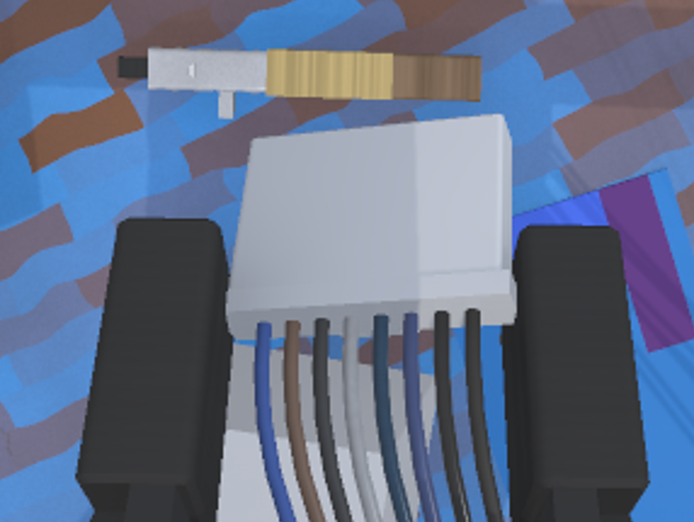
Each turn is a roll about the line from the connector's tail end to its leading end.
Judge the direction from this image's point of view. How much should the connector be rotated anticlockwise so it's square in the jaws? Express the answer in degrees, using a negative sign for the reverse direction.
-16.7

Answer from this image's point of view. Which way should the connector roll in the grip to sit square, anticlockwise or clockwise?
clockwise
